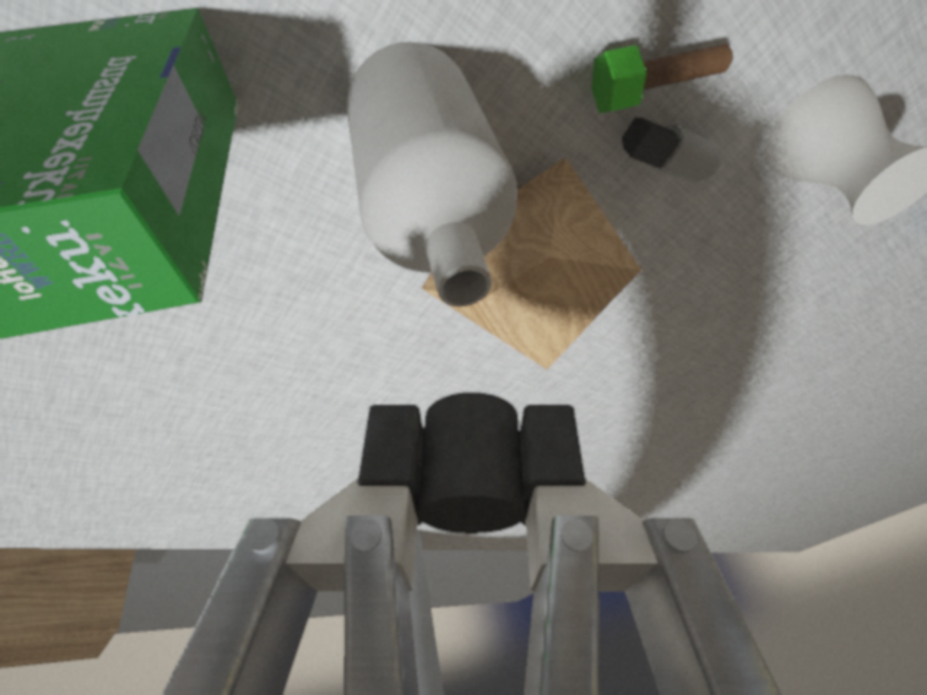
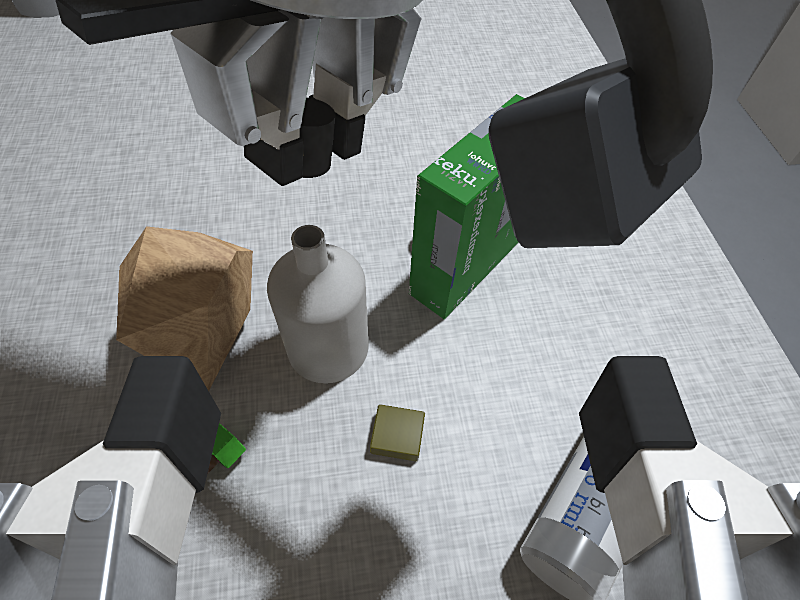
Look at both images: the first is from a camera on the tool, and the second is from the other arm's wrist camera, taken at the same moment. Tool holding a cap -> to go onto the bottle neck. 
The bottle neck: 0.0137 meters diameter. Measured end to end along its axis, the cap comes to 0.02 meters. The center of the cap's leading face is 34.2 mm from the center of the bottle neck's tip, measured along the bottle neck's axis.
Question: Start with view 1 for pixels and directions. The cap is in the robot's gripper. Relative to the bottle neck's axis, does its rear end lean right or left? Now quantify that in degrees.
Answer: left, 12°

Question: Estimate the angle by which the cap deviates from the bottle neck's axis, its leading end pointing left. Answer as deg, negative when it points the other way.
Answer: -12

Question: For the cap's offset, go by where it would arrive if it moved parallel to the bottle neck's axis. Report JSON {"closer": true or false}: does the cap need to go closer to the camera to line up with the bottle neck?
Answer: {"closer": true}

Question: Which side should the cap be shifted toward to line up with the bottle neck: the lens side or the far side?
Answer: the lens side

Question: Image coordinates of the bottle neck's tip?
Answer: (465, 288)

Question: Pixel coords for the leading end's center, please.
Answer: (471, 416)

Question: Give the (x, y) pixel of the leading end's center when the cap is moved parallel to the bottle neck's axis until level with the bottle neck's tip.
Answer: (441, 298)

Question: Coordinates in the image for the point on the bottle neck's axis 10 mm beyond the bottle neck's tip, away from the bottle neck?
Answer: (474, 317)

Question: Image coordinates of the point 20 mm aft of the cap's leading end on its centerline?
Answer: (471, 515)

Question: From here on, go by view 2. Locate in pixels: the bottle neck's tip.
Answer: (307, 236)

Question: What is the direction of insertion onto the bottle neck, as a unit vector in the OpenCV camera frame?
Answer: [-0.03, 0.55, 0.84]

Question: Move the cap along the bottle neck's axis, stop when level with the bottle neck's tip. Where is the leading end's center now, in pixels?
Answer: (314, 225)

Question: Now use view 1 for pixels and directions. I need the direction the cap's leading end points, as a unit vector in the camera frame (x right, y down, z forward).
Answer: [0.00, -0.78, 0.62]

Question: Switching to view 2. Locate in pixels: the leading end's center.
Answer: (304, 162)

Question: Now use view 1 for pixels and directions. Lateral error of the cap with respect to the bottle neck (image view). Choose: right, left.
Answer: Left

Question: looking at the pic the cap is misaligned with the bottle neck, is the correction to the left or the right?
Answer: to the right

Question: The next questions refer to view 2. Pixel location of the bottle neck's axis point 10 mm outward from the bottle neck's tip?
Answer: (304, 220)

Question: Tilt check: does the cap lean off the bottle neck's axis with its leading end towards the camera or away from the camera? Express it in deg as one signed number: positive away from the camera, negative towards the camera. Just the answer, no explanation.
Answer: -7
